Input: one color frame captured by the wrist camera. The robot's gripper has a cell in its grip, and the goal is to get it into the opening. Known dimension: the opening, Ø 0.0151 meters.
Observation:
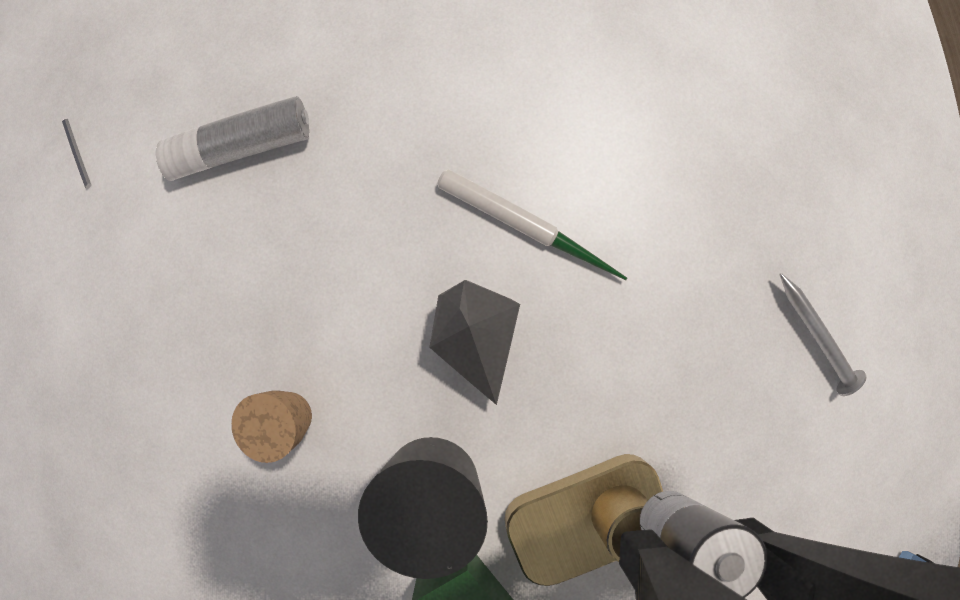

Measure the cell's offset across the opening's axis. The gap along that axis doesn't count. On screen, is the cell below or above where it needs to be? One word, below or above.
above
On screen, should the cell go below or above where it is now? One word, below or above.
below
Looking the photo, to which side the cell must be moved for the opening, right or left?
Left
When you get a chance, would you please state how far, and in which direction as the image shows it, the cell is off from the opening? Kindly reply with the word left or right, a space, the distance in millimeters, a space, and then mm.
right 4.9 mm
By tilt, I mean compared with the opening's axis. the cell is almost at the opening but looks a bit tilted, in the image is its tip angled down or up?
its tip is angled down.
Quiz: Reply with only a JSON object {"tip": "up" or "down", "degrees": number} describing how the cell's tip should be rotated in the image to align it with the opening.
{"tip": "up", "degrees": 11}
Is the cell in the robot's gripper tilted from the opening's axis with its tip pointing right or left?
right
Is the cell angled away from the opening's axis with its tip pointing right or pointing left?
right
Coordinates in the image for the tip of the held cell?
(667, 518)
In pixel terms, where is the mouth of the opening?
(638, 537)
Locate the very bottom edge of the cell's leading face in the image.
(666, 545)
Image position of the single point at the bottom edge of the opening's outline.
(636, 562)
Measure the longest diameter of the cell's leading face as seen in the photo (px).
57 px
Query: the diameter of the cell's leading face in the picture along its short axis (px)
52 px
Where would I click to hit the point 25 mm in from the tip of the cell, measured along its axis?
(692, 537)
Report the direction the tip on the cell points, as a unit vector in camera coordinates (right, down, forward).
[0.12, 0.22, 0.97]
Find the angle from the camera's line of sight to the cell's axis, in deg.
16 degrees
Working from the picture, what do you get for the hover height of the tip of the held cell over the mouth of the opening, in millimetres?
6.9 mm
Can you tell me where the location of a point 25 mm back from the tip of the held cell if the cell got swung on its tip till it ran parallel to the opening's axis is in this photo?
(705, 556)
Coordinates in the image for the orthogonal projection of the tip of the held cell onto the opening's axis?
(646, 547)
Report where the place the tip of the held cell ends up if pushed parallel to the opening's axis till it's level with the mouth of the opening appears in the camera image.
(658, 509)
